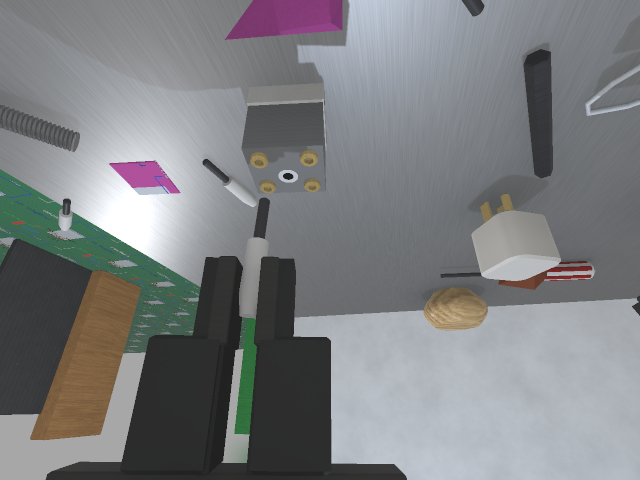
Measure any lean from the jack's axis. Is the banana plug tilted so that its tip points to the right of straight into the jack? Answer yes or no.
yes
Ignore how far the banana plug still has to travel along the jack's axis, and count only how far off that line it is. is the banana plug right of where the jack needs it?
no
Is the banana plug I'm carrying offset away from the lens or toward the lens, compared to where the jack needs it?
It's offset toward the lens.
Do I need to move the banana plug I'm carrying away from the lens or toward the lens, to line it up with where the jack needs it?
I need to move it away from the lens.
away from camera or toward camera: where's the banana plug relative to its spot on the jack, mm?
toward camera, 5.0 mm
